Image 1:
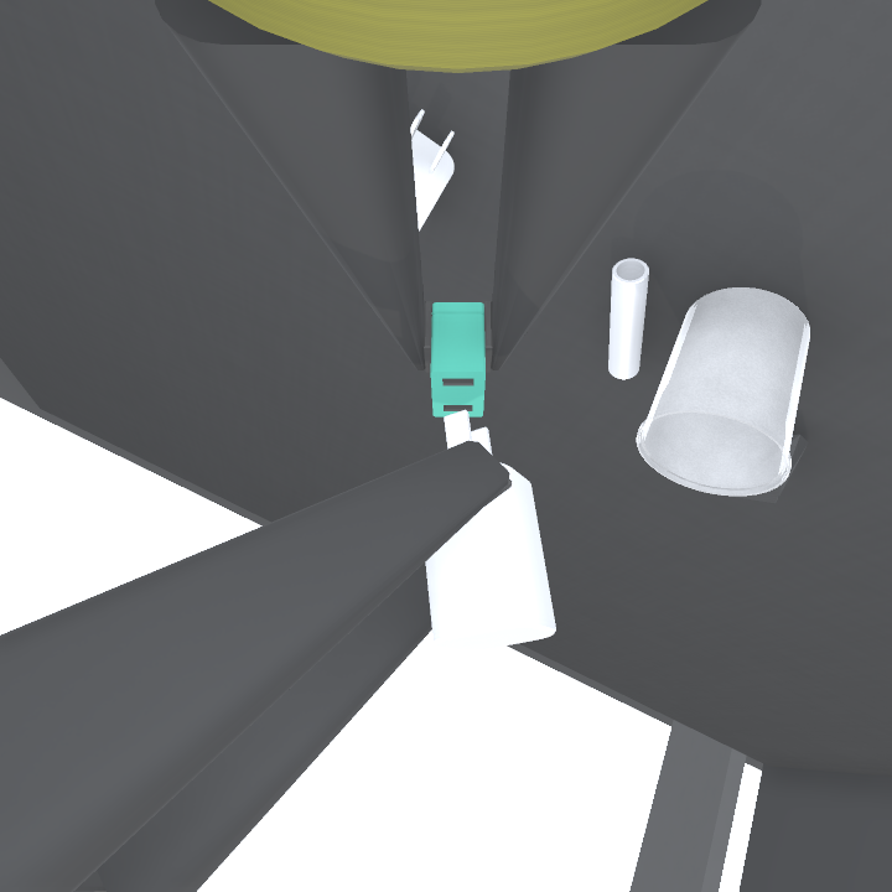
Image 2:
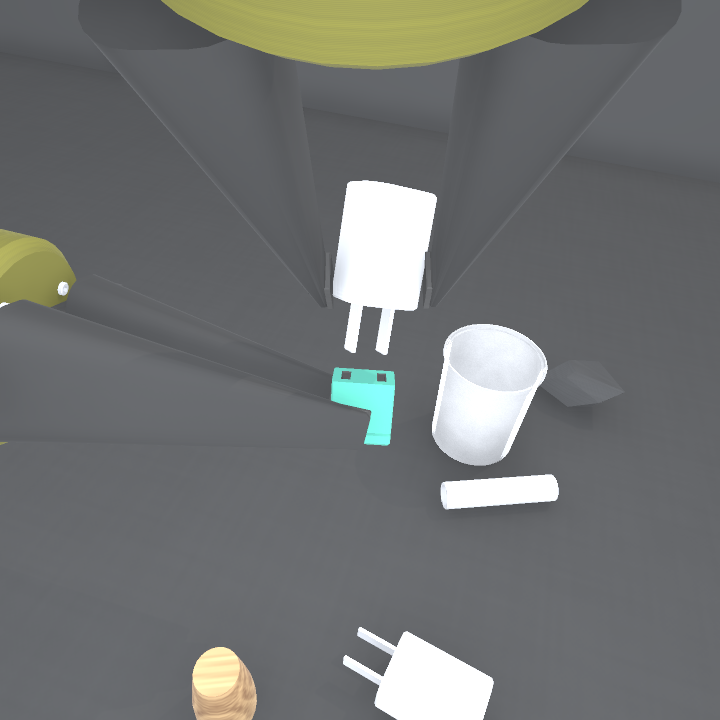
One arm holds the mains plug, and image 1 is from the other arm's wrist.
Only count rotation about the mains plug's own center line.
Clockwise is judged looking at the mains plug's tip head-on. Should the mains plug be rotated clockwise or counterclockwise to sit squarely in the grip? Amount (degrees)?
counterclockwise, 27.7 degrees

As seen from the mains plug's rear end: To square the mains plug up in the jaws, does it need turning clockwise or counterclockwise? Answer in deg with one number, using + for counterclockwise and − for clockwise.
-27.7

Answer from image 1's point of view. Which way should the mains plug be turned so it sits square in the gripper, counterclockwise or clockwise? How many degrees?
clockwise, 27.7 degrees
